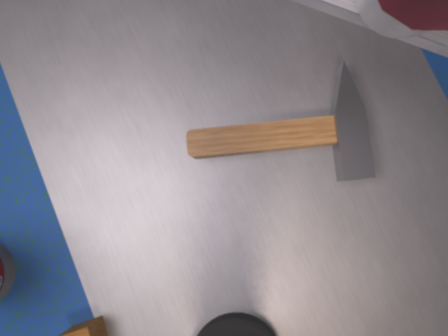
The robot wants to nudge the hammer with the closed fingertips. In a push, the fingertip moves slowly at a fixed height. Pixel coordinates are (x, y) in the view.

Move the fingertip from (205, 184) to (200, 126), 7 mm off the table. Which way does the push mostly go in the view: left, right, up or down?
up

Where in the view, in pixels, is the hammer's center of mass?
(342, 133)

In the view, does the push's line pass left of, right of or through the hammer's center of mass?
Left of it

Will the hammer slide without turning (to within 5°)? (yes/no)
no
